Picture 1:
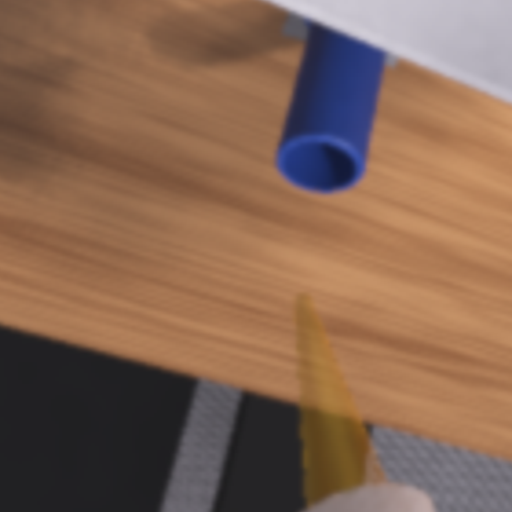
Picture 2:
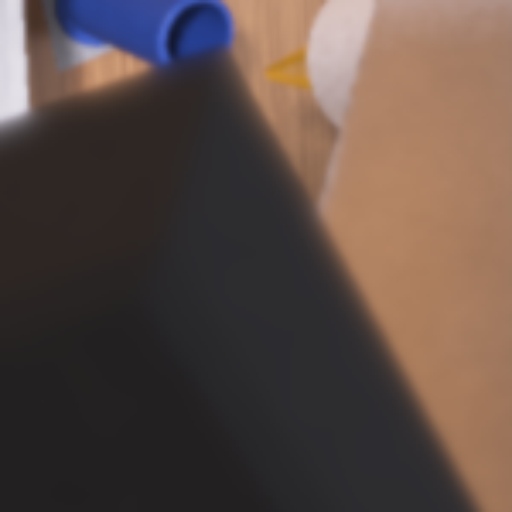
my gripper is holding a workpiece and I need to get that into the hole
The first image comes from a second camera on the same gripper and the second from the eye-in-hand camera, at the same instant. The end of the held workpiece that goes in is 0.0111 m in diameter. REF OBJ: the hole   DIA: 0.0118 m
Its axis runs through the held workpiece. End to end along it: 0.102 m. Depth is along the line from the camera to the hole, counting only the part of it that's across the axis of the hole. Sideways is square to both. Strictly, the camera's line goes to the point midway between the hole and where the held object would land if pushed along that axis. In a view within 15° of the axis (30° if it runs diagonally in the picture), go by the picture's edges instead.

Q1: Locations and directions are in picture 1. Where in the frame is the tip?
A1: (301, 297)

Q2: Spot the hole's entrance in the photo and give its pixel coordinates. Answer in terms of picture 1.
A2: (320, 166)

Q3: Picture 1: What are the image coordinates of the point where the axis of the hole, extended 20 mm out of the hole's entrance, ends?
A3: (297, 266)

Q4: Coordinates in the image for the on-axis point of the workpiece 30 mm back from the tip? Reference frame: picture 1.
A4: (344, 482)

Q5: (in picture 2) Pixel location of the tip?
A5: (272, 72)

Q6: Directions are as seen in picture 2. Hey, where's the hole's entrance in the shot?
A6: (198, 37)

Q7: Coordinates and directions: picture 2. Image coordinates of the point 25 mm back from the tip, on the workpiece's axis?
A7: (342, 62)

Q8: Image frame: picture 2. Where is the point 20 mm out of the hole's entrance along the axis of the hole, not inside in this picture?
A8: (262, 63)

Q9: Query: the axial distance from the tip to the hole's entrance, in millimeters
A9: 26.8 mm

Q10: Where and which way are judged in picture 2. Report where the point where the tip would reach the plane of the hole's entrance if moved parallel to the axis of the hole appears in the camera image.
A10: (184, 36)

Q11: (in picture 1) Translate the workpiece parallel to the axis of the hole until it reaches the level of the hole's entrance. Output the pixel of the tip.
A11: (331, 159)

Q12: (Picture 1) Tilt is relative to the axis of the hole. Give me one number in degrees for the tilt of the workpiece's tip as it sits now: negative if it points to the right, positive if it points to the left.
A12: +20°

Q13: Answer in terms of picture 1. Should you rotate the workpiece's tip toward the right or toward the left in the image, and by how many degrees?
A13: Toward the right, 20°

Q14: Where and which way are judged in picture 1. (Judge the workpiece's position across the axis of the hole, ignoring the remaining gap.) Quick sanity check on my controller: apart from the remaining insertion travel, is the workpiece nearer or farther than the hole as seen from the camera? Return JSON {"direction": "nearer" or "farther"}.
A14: {"direction": "nearer"}

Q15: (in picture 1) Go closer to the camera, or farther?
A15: Farther.

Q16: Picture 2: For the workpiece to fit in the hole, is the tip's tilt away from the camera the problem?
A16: Yes

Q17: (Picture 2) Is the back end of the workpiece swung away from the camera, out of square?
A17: No
